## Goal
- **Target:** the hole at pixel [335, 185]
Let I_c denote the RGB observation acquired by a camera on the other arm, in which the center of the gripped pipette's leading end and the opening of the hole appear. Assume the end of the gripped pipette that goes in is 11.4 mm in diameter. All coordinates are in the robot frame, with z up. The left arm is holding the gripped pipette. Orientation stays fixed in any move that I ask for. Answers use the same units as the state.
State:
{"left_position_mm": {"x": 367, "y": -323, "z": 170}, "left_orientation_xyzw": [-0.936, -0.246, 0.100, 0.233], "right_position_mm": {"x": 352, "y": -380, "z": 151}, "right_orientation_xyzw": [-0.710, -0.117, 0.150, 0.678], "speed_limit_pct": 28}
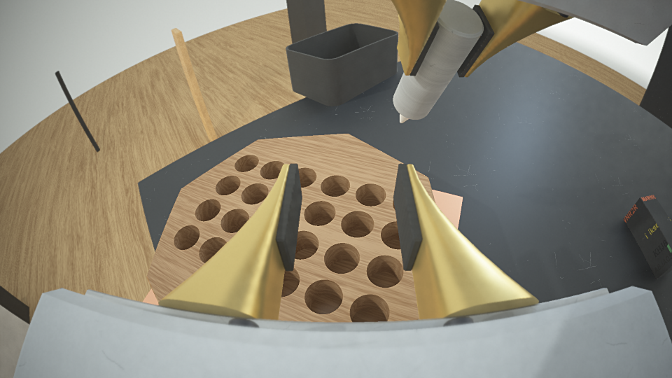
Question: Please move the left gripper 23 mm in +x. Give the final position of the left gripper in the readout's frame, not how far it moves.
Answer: {"x": 390, "y": -323, "z": 170}
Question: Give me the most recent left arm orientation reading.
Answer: [-0.936, -0.246, 0.100, 0.233]
